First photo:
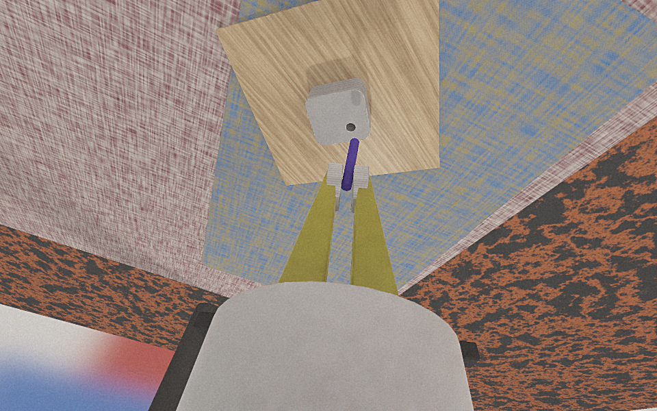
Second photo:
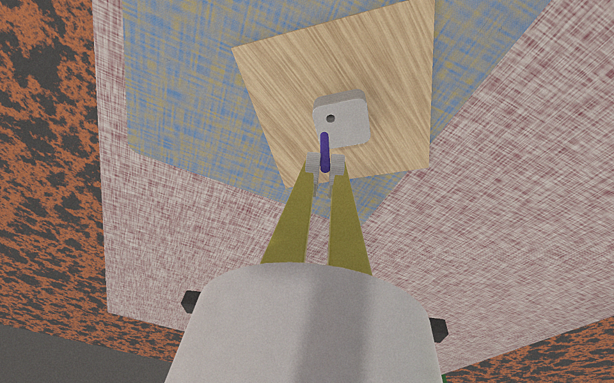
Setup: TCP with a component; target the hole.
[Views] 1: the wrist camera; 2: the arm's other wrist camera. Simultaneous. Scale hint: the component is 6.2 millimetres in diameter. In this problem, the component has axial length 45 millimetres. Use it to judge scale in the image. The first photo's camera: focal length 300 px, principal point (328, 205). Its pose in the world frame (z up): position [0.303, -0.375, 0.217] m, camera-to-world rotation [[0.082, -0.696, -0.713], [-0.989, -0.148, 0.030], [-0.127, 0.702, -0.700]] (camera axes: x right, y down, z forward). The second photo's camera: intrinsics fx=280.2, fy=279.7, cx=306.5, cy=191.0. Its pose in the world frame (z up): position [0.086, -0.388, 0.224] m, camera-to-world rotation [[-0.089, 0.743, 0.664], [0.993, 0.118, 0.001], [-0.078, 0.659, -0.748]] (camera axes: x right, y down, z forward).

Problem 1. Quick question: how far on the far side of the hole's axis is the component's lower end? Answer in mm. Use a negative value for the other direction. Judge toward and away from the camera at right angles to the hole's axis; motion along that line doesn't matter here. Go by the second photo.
2.4
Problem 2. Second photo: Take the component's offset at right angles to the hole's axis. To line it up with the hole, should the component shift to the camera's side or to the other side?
the camera's side
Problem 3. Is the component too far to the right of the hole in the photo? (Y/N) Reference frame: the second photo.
N
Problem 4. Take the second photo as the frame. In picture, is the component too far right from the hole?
No
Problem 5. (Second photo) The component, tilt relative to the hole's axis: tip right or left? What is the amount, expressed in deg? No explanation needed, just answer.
left, 3°
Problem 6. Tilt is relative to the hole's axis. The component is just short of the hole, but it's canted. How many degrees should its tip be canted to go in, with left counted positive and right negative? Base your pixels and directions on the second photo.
-3°
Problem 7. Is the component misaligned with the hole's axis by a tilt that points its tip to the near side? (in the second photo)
no
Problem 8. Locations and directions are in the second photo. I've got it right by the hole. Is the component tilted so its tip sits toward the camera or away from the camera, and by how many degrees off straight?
Tip away from the camera, 3°
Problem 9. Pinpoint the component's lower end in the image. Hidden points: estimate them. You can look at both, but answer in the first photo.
(354, 141)
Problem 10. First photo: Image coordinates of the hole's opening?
(350, 127)
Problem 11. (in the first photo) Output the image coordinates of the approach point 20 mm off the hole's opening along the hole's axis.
(348, 142)
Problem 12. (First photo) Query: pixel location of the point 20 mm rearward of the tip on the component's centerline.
(351, 160)
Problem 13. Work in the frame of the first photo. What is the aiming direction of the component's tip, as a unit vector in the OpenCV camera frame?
[0.17, -0.74, 0.65]
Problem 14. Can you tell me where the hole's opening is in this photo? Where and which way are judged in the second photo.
(330, 118)
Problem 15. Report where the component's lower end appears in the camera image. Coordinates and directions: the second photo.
(324, 135)
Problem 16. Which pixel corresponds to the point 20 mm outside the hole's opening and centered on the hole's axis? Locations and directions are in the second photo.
(330, 131)
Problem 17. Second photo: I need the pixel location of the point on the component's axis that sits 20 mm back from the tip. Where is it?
(324, 148)
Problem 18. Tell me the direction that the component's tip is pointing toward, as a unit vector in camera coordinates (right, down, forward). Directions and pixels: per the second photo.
[0.03, -0.62, 0.79]
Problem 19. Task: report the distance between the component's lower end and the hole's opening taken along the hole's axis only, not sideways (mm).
21.4 mm
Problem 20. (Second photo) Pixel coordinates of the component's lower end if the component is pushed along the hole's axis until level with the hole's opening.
(325, 121)
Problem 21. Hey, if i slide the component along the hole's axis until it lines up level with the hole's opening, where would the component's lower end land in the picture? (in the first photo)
(356, 124)
